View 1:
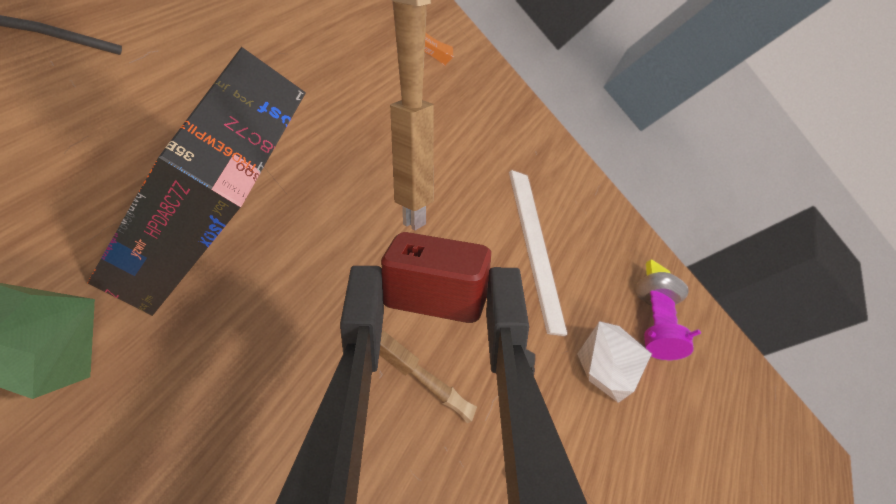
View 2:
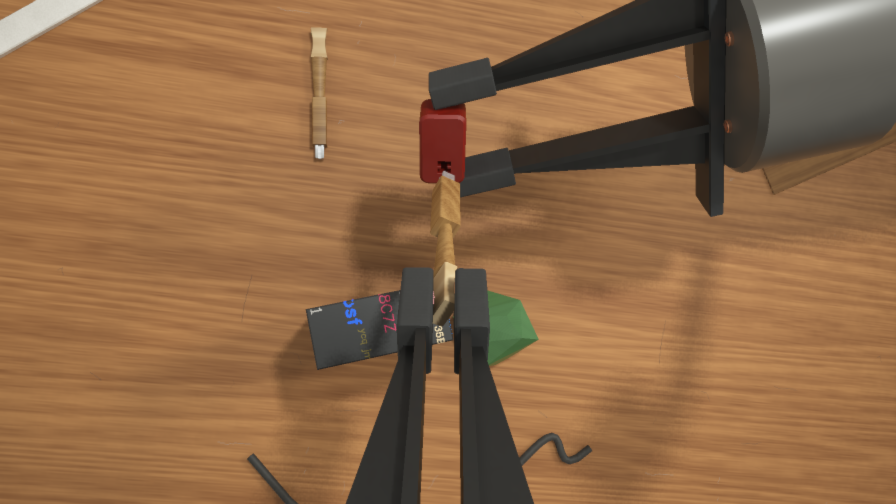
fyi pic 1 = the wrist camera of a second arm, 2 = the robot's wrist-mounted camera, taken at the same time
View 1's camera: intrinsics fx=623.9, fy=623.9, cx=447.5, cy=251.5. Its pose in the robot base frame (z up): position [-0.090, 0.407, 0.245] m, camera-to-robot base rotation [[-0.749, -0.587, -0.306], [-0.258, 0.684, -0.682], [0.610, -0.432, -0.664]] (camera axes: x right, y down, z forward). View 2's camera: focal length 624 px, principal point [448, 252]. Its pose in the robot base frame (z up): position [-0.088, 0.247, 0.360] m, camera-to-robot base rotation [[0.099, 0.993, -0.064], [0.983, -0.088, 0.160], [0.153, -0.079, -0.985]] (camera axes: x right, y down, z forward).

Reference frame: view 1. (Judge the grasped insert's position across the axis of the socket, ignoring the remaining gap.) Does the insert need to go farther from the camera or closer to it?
Farther from the camera, by 1.0 mm.
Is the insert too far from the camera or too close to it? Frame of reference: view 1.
Too close to the camera, by 1.0 mm.
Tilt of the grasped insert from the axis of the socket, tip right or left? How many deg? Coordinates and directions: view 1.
Right, 1 deg
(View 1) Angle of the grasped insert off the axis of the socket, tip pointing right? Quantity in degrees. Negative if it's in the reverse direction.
+1
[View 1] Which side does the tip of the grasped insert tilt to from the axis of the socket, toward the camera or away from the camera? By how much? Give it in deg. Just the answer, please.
0 deg
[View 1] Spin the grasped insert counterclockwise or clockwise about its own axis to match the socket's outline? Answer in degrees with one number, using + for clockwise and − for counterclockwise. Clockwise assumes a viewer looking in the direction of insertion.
-27
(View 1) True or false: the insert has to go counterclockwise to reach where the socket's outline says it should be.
True.
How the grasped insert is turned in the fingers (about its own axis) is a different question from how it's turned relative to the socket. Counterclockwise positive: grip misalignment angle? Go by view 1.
-27°
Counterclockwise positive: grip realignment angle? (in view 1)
+27°
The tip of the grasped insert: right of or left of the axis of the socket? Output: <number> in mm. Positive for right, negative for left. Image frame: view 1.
+0.4
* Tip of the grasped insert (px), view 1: [414, 224]
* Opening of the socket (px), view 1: [413, 250]
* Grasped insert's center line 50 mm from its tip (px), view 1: [410, 39]
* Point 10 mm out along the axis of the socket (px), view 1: [413, 220]
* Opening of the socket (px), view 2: [444, 167]
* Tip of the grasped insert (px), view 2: [446, 177]
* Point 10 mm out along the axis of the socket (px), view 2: [443, 180]
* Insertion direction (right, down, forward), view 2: [0.01, -0.59, 0.81]
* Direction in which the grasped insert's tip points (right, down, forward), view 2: [0.01, -0.60, 0.80]
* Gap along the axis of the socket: 9.2 mm
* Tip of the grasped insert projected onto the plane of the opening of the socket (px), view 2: [446, 166]
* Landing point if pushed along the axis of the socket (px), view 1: [414, 252]
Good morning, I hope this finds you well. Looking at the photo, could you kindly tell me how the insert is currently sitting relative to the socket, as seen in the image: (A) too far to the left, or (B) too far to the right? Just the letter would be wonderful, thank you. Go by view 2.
B
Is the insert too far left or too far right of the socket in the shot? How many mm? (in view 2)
Right, 0.9 mm
